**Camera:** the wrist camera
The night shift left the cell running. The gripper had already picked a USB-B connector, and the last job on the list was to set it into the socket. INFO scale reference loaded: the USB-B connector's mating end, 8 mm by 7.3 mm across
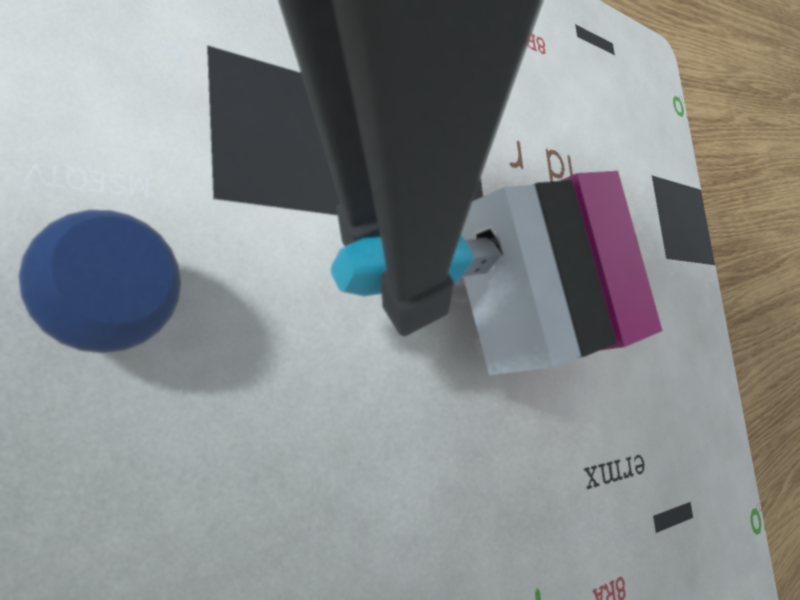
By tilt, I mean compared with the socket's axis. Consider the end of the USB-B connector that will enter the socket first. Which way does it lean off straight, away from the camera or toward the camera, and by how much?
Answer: Toward the camera, 2.2°

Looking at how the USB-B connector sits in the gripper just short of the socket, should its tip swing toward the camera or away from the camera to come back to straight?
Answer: Its tip should swing 2.2° away from the camera.

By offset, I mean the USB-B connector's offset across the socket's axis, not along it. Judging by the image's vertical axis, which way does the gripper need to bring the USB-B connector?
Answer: Up

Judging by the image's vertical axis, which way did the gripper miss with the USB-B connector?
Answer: Down

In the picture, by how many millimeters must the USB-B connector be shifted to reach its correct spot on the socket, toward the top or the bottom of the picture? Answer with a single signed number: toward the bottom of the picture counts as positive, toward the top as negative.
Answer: -3.0 mm

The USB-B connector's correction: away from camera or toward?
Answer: Away from the camera.

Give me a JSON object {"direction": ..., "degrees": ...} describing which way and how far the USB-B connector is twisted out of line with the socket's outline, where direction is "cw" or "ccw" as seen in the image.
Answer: {"direction": "ccw", "degrees": 27.4}

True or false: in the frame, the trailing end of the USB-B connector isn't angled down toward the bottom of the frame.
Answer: True
